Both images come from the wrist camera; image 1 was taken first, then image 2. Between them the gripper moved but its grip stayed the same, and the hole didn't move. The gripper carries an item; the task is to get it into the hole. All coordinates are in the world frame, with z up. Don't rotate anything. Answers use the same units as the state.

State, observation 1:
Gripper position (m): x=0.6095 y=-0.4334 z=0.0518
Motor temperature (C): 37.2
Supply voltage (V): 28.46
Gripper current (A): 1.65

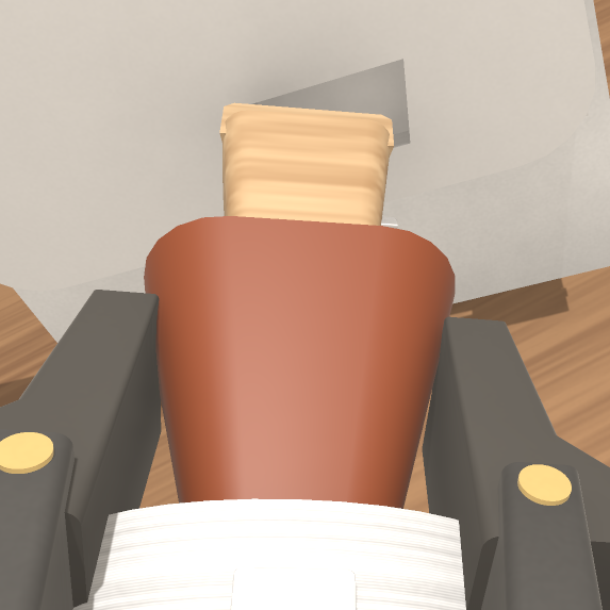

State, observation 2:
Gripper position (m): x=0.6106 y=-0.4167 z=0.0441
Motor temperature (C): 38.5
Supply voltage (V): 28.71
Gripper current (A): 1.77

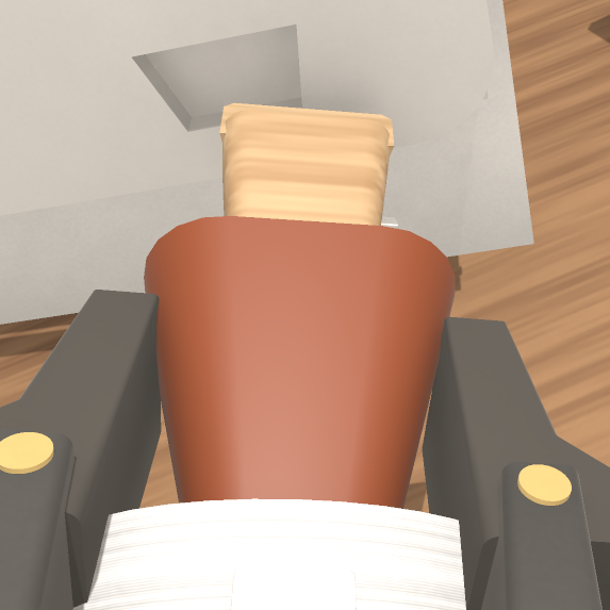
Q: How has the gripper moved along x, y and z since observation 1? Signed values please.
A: x=0.0011 y=0.0167 z=-0.0077

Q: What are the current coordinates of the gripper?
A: x=0.6106 y=-0.4167 z=0.0441
